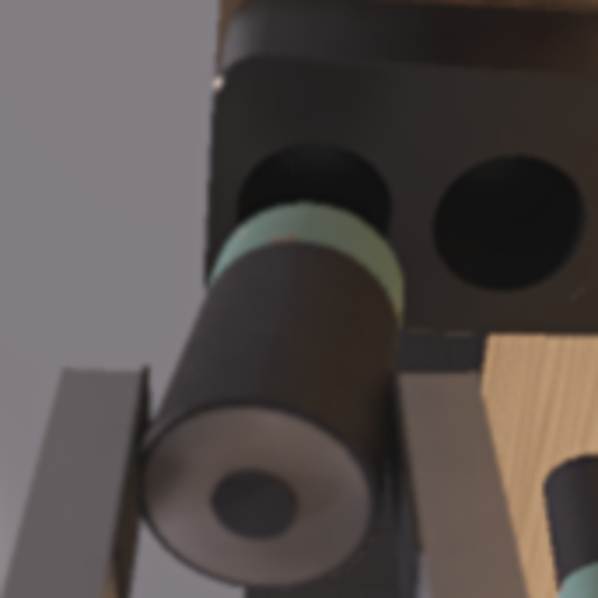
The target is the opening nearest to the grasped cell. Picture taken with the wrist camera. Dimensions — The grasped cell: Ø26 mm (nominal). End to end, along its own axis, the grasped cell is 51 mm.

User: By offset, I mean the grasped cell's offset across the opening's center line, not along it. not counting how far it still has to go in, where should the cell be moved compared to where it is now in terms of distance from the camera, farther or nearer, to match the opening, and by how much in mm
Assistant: farther, 7 mm
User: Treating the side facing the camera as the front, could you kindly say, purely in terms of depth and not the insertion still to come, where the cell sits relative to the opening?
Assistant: In front of it
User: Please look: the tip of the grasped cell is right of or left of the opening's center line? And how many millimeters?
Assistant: Left, 1 mm
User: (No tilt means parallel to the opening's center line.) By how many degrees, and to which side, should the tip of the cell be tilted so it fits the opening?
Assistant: 5° to the left
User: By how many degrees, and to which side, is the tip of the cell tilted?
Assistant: 5° to the right
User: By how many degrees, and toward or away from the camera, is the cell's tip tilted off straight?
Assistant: 4 degrees, away from the camera.
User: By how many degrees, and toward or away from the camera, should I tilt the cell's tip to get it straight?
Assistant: 4 degrees, toward the camera.
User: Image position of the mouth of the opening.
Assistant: (314, 214)
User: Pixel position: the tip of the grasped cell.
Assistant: (309, 288)
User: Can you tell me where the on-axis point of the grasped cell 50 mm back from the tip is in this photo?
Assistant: (255, 501)
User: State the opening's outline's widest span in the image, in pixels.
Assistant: 159 px
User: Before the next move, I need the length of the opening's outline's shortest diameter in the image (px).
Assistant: 139 px
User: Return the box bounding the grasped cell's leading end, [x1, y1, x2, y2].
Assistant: [218, 204, 402, 367]
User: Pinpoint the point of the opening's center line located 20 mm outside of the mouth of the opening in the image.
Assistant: (313, 273)
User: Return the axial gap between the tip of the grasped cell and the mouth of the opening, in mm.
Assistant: 37 mm
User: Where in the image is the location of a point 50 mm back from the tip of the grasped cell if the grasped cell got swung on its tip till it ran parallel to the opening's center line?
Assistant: (301, 527)
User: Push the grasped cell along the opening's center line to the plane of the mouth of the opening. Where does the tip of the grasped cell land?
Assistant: (312, 176)
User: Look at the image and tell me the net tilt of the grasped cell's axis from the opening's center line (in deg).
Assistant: 7°
